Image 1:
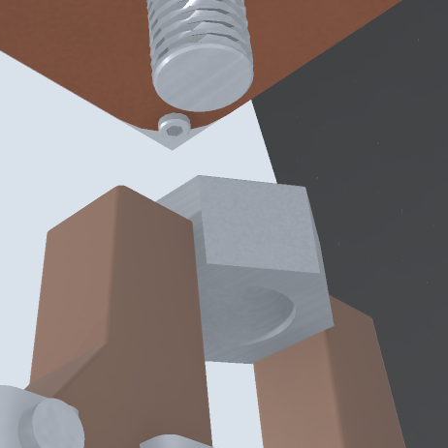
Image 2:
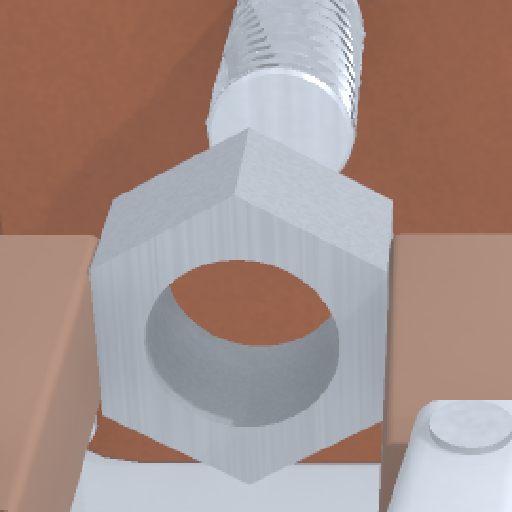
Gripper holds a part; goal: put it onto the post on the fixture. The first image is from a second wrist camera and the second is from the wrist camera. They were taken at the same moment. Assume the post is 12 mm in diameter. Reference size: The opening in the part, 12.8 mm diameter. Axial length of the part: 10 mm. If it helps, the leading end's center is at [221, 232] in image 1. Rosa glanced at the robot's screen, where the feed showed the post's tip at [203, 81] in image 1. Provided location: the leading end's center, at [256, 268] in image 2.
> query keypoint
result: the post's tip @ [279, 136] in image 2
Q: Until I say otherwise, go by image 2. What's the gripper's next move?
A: It's lined up and straight, so slide it straight on.
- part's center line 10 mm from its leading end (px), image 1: [230, 316]
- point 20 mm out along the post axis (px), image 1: [219, 224]
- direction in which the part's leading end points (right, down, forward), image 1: [-0.06, -0.85, 0.52]
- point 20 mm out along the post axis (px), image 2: [258, 261]
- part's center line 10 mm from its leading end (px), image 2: [242, 343]
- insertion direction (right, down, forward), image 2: [0.01, -0.45, 0.89]
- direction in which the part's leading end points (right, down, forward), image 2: [0.02, -0.44, 0.90]
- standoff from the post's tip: 20.9 mm
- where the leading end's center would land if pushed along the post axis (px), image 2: [278, 136]
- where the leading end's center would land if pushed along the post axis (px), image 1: [204, 81]
